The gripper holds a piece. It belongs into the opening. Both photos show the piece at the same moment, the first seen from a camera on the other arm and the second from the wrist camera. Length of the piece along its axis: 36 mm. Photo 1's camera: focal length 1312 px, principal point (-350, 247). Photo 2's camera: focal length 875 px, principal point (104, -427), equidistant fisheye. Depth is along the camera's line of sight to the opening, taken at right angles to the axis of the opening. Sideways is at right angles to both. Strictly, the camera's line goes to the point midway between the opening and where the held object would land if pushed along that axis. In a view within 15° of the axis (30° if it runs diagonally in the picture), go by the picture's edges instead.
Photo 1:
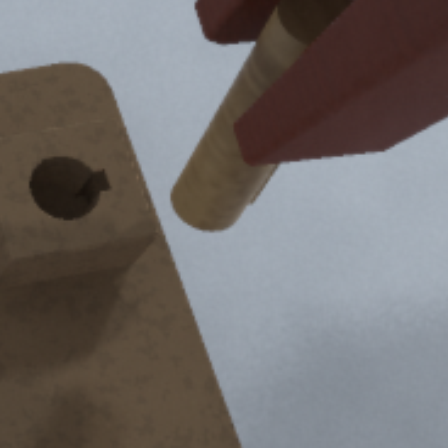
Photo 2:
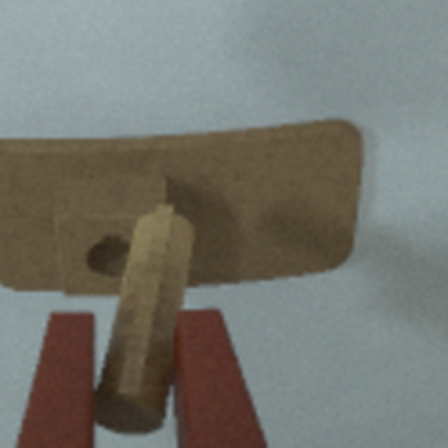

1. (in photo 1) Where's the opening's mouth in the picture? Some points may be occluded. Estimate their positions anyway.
(64, 187)
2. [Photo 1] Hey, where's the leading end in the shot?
(205, 202)
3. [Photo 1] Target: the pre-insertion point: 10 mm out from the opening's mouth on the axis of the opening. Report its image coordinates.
(87, 155)
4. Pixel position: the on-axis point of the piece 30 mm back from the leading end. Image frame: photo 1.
(297, 54)
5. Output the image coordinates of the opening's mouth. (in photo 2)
(113, 259)
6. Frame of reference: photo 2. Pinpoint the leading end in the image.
(164, 231)
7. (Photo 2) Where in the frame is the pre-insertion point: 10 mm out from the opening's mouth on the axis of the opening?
(113, 300)
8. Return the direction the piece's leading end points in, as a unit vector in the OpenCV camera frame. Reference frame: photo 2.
[0.17, -0.04, 0.98]
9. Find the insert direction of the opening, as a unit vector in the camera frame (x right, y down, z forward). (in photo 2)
[0.02, -0.03, 1.00]
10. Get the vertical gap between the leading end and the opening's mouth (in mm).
8 mm
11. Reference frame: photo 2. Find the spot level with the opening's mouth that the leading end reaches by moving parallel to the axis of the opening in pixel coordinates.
(162, 199)
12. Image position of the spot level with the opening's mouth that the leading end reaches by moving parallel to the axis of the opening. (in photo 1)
(182, 225)
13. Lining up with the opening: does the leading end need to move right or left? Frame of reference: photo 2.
Left
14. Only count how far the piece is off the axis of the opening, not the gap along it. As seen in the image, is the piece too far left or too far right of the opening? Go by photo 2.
Too far right
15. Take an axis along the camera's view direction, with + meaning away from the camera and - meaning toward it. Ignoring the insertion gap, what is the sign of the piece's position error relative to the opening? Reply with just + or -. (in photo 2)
-
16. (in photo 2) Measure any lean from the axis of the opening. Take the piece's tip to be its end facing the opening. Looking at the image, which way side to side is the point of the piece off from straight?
Right
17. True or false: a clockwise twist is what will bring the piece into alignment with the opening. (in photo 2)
False
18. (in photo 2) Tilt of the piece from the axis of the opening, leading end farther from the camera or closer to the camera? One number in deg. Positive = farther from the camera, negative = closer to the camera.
0
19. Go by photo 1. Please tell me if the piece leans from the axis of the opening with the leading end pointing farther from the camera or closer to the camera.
Closer
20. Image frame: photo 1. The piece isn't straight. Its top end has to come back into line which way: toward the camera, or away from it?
toward
